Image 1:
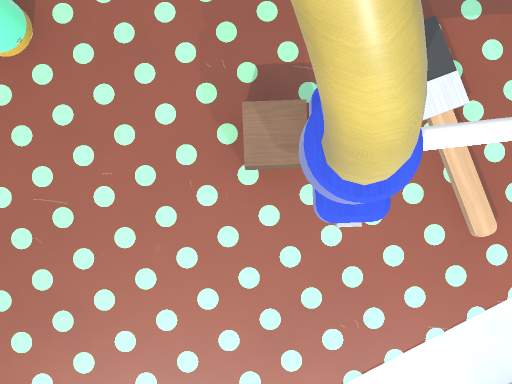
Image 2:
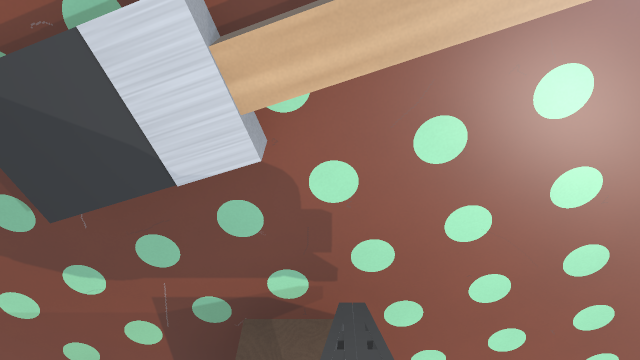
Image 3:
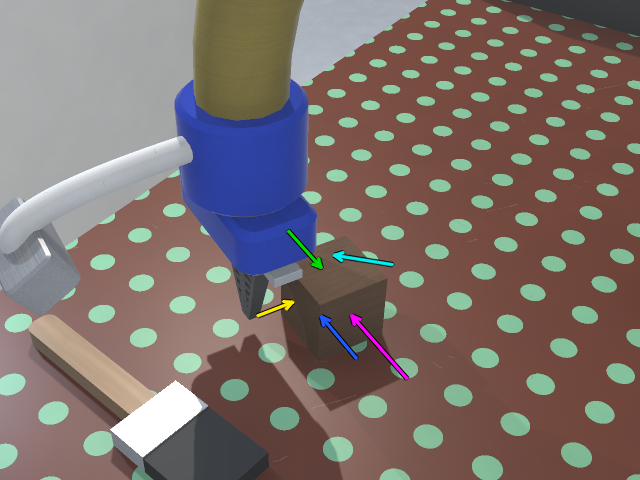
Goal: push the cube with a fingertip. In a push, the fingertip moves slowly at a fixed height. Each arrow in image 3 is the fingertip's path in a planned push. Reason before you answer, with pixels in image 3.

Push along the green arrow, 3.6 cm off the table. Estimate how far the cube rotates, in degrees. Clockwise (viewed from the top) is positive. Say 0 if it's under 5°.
Center of mass: (332, 296)
Path: (288, 231) to (320, 267)
The line of the push goes through the center of mass.
That leaves almost no lever to turn it.
Answer: 0
